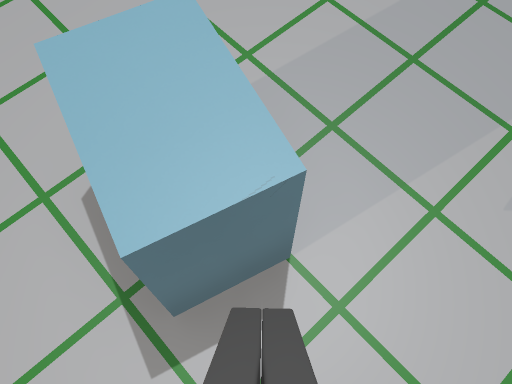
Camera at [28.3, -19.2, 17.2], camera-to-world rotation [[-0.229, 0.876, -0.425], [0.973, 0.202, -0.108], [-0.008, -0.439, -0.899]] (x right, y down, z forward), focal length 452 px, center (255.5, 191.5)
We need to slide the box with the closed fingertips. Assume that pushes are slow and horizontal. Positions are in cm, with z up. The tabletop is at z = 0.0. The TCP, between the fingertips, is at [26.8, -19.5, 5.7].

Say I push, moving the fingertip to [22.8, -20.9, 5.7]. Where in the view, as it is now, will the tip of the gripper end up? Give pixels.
[242, 186]

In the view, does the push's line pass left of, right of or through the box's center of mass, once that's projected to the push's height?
Right of it

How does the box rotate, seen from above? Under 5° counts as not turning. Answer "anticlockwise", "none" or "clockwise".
anticlockwise
